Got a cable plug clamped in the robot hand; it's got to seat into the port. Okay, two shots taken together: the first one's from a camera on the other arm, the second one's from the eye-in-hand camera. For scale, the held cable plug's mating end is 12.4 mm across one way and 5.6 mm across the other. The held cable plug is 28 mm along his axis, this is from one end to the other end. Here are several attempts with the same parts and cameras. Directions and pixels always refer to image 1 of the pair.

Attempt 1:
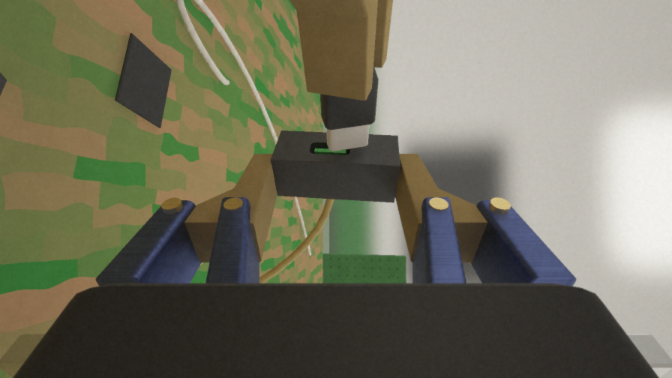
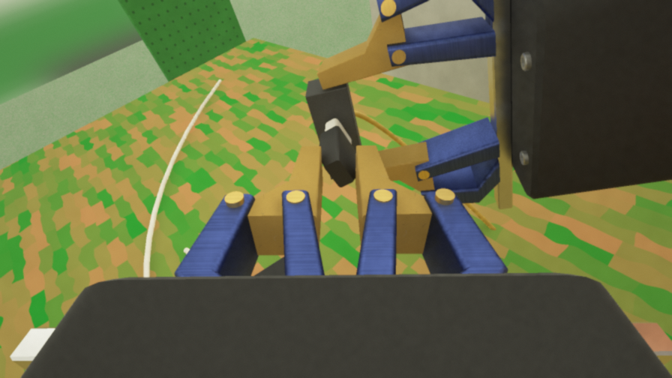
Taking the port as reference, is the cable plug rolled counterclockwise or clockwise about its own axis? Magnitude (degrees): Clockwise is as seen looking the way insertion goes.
18° counterclockwise

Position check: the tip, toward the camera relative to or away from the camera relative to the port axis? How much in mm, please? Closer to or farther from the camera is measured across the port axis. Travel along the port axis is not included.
0.4 mm toward

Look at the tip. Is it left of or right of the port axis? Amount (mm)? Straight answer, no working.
5.4 mm right

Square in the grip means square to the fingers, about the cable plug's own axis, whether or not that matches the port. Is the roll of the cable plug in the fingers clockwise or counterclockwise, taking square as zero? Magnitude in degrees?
31° counterclockwise

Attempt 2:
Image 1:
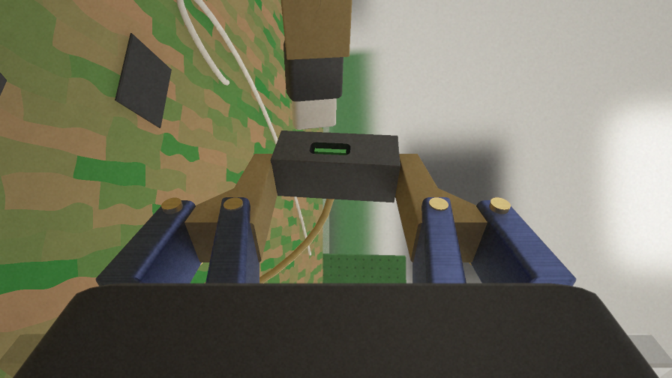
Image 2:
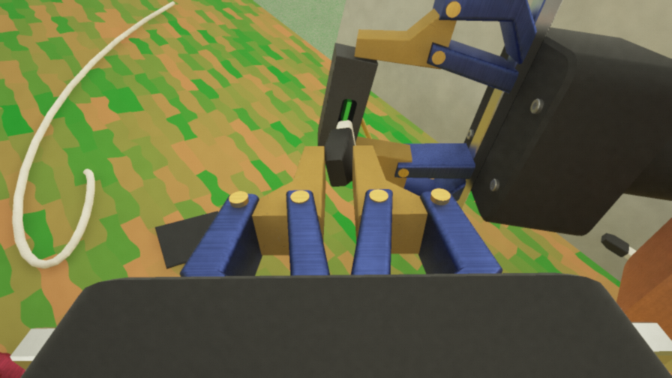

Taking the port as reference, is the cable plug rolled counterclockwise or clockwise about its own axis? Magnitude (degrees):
23° counterclockwise

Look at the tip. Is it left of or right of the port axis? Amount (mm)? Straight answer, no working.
4.5 mm left

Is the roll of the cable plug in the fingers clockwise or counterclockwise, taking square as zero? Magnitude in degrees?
10° counterclockwise

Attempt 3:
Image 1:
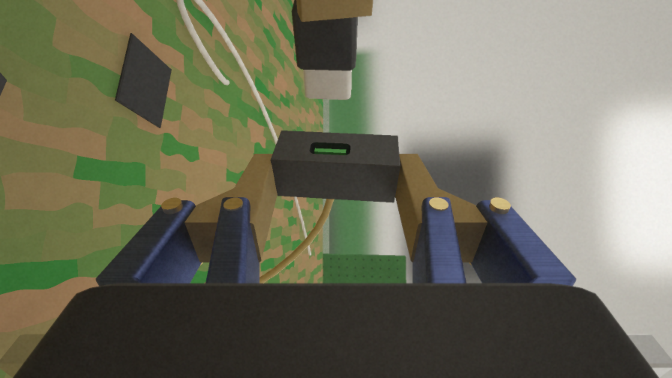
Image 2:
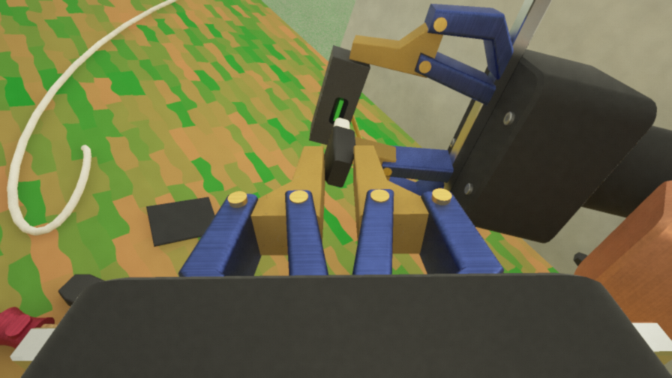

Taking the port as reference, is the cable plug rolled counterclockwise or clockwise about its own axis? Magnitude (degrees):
0°

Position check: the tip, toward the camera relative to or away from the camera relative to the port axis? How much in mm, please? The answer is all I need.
0.0 mm

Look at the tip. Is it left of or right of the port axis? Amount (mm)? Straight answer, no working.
0.0 mm

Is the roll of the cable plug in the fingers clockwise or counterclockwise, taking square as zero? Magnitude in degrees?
18° clockwise

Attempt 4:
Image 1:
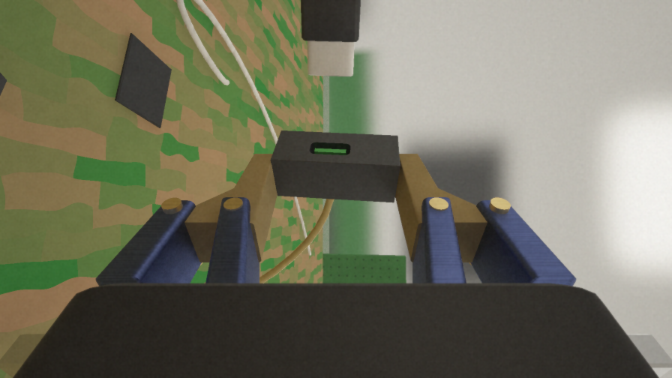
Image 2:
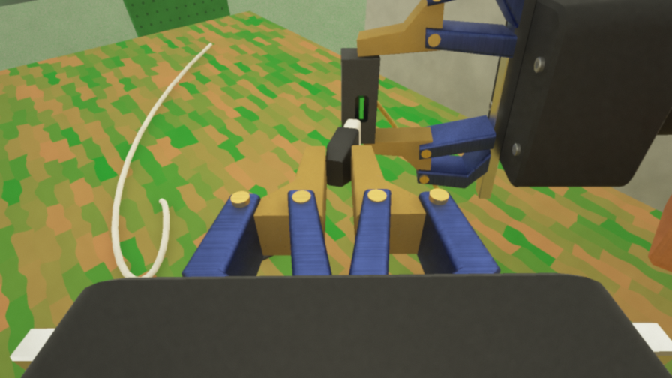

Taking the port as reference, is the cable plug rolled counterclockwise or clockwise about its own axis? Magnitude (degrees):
1° counterclockwise

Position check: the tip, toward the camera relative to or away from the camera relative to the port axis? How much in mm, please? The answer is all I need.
4.5 mm away

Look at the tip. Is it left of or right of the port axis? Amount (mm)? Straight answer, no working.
0.8 mm right

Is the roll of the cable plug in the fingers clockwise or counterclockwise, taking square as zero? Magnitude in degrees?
1° counterclockwise

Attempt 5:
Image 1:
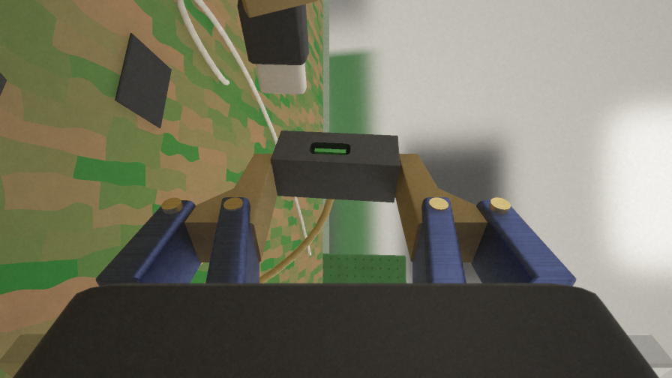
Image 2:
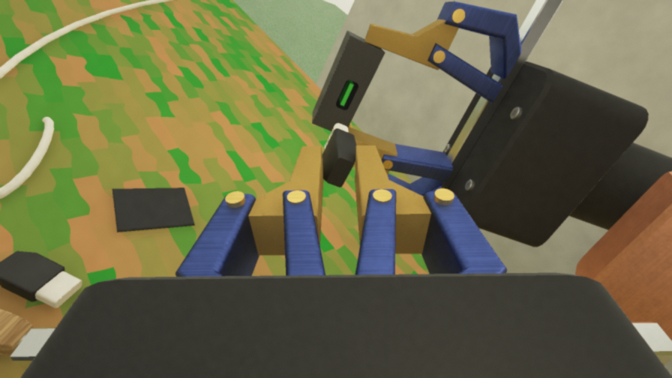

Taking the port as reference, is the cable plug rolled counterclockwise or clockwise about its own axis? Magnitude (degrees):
0°

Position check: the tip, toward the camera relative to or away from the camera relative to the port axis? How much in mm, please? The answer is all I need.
3.0 mm away

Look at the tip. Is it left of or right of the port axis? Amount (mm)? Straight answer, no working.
12.1 mm left

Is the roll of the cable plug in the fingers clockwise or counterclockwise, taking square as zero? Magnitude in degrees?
26° clockwise
